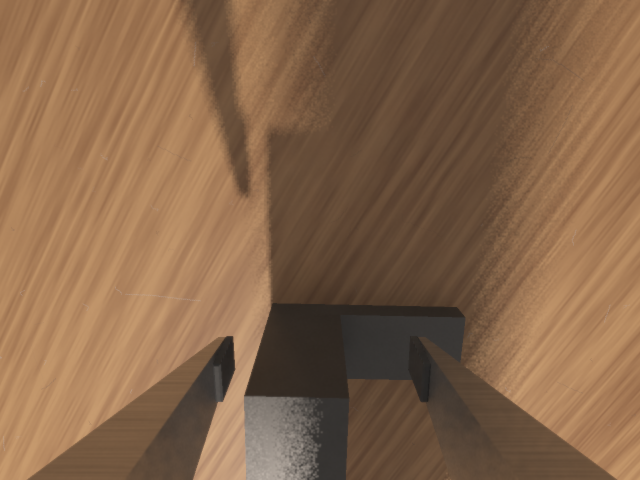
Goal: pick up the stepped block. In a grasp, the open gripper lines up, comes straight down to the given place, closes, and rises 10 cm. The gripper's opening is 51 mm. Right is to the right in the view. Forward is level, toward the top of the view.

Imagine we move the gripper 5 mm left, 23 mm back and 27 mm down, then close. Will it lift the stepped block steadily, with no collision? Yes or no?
Yes

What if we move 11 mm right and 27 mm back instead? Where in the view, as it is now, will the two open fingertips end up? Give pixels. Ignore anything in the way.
[273, 432] and [438, 432]

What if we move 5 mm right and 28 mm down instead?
[263, 313] and [405, 313]

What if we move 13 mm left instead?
[189, 352] and [362, 352]

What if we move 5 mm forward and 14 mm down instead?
[242, 317] and [400, 317]

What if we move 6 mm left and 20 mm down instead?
[228, 322] and [377, 322]

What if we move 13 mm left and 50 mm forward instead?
[175, 179] and [369, 179]
